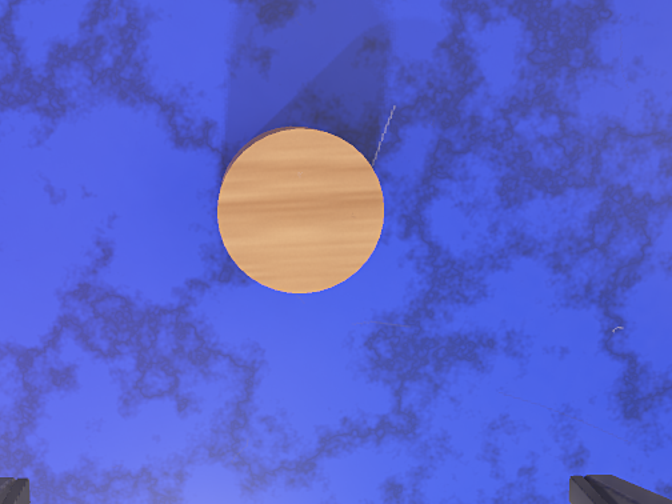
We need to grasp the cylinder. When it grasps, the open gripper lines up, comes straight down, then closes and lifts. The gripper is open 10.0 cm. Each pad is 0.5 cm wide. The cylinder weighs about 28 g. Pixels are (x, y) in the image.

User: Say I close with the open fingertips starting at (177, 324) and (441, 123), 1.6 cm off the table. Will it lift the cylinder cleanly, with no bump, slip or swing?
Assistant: Yes
